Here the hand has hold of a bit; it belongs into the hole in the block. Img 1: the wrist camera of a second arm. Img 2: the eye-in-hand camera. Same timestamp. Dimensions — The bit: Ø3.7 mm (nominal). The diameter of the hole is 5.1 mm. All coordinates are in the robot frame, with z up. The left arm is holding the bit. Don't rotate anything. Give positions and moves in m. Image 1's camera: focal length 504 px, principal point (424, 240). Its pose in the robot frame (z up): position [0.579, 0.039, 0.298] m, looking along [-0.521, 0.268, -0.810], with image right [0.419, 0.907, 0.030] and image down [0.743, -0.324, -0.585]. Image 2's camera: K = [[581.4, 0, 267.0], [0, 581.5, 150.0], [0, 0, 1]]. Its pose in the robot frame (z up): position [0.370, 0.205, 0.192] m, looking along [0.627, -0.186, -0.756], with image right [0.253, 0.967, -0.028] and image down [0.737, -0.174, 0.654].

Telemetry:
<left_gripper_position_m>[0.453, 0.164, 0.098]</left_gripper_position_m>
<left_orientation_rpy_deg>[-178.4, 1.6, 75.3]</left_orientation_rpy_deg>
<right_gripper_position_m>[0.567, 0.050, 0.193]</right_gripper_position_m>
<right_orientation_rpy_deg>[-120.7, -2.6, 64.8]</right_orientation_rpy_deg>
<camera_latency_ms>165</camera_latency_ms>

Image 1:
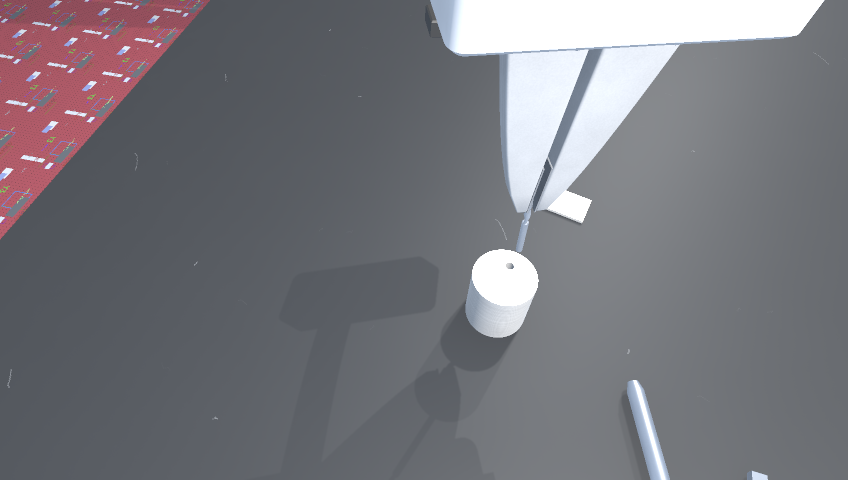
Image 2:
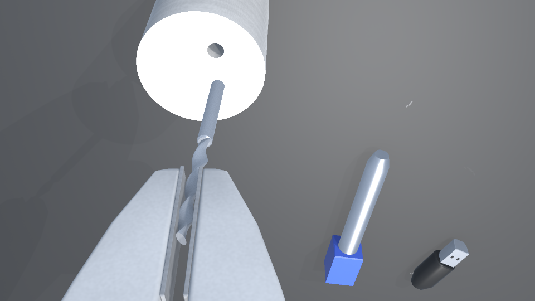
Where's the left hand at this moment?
[0.453, 0.164, 0.098]
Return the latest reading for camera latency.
165 ms
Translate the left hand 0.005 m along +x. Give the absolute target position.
[0.458, 0.164, 0.098]
